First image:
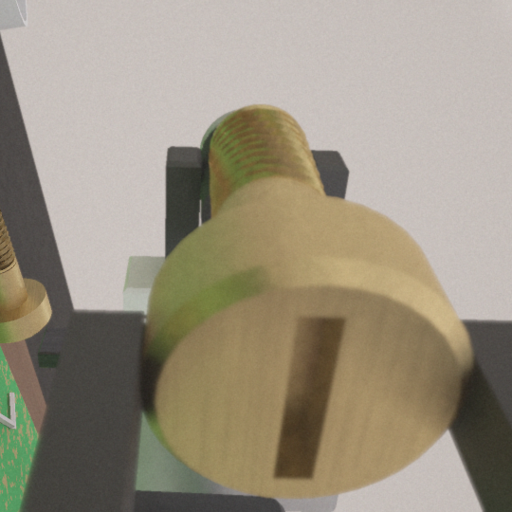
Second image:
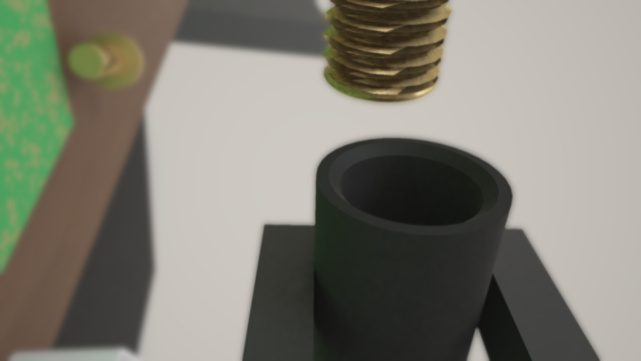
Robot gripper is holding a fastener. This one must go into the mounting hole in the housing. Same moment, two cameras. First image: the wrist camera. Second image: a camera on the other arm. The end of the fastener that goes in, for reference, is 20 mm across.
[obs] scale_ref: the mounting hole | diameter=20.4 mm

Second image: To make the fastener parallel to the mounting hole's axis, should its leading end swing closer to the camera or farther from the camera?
Closer
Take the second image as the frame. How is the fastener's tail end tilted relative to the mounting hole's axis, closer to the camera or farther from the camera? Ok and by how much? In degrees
6 deg closer
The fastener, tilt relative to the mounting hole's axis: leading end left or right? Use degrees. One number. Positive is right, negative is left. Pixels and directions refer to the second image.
-1
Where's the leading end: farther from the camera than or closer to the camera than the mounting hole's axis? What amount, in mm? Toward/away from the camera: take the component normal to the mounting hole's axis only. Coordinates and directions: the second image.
18.6 mm farther
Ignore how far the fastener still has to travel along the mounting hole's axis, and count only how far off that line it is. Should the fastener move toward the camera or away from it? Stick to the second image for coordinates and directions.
toward
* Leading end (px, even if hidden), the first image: [257, 148]
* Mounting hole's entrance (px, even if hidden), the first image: [260, 219]
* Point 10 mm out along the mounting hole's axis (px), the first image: [265, 238]
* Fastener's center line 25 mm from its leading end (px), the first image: [268, 209]
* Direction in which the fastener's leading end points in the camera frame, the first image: [0.01, -0.56, 0.83]
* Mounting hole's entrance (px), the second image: [411, 177]
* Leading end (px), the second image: [379, 79]
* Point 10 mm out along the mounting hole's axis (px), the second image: [421, 111]
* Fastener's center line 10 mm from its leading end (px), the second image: [386, 19]
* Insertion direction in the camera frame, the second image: [-0.03, 0.87, 0.50]
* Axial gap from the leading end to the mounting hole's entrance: 8.1 mm
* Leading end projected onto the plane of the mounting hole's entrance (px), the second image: [375, 123]
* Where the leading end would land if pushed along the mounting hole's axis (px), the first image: [253, 136]
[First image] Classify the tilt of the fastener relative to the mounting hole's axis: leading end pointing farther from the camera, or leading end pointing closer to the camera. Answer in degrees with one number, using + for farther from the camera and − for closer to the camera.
-6
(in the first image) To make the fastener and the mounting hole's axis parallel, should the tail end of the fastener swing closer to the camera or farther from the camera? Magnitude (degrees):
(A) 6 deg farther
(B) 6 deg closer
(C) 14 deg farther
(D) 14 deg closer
B
